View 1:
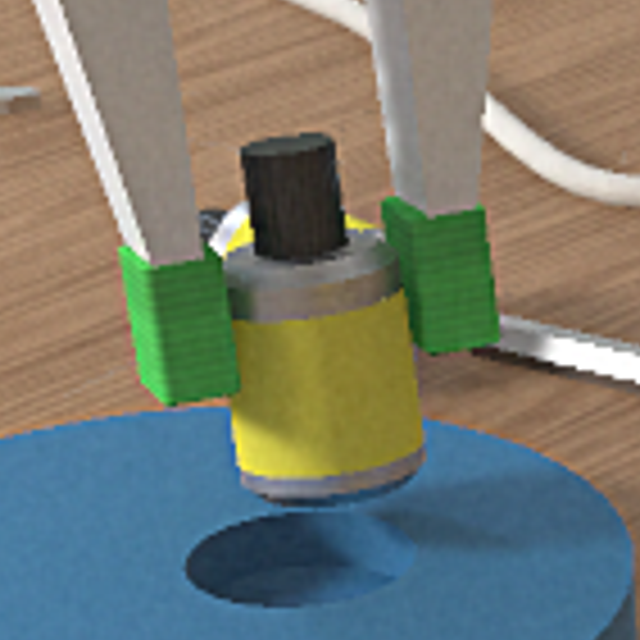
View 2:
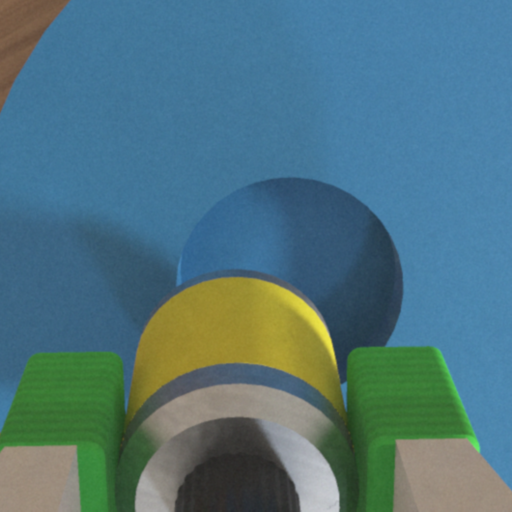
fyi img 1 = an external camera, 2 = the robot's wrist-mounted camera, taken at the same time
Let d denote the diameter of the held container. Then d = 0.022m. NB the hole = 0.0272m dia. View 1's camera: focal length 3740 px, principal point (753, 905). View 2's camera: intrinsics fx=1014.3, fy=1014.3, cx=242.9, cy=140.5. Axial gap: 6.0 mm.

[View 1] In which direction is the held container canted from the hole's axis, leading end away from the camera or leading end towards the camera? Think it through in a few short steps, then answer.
If it were straight, the held container would be seen about 67° from end-on
It's seen about 74° from end-on
Its rear end leans 74 - 67 = 7° away from the camera, so its leading end points towards the camera
Answer: Towards
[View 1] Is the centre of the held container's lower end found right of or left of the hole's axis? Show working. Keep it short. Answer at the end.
Leading end at (336, 484), hole at (300, 557)
Gap along the axis ≈ 6.0 mm
Pushed straight in, it lands at (340, 531)
Its miss has a component of 42.3 px right
Scale that way ≈ 8.49 px/mm
Offset = 42.3 / 8.49 = 5.0 mm
Answer: Right
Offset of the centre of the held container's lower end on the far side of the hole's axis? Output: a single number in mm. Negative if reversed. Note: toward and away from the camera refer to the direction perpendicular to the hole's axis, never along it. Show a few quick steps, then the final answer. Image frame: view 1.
View 1: leading end at (336, 484), hole at (300, 557)
View 2: leading end at (235, 350), hole at (289, 288)
Let g be the gap along the axis, d the offset away from view 1's camera, and s the offset to the right in view 1
s ≈ 5.0 mm
In view 1 it looks 8.2 mm out along the axis: 0.91 g + 0.41 d = 8.2
In view 2 it looks 6.3 mm out along the axis: 0.3 g + 0.9 d - 0.32 s = 6.3
Solving: g = 5.9 mm, d = 6.8 mm
Answer: +6.8
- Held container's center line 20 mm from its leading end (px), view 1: (312, 318)
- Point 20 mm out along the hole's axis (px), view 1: (285, 397)
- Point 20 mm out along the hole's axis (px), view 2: (295, 349)
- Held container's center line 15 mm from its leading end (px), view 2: (236, 422)
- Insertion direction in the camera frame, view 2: [0.01, -0.16, 0.99]
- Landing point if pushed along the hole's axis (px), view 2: (236, 332)
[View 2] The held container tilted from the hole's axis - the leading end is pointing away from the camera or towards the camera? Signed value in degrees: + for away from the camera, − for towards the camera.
-8
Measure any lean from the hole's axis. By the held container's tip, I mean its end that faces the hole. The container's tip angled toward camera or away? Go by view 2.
toward
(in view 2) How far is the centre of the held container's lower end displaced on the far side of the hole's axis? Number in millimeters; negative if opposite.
+5.3
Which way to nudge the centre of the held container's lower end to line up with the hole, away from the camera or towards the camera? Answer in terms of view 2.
Towards
